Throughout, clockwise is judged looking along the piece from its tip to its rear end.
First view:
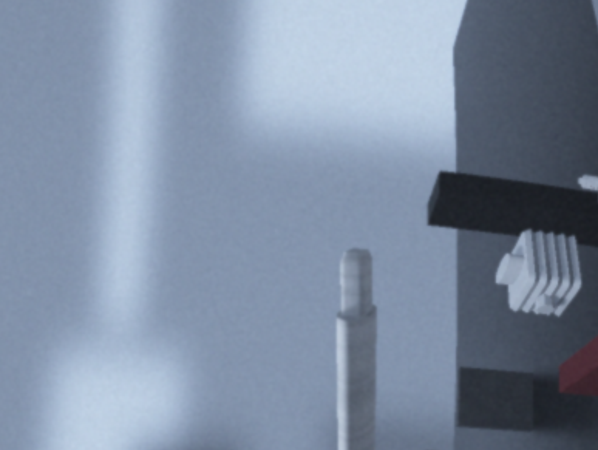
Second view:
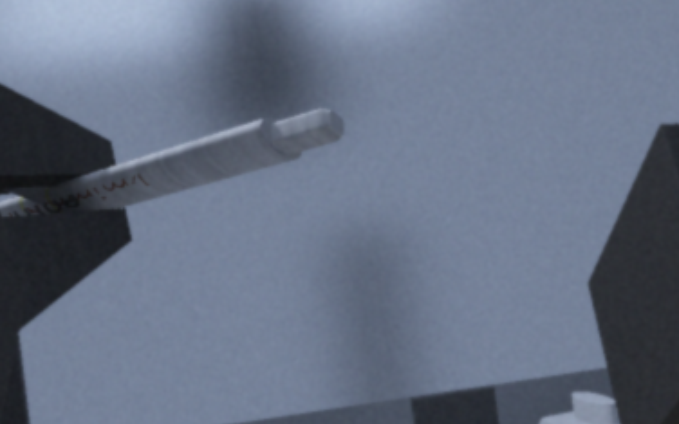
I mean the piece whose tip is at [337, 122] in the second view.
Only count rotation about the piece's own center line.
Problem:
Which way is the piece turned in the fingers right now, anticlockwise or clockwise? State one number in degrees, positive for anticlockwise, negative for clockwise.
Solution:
-20.1
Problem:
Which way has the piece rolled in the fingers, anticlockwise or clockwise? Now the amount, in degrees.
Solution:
20.1° clockwise
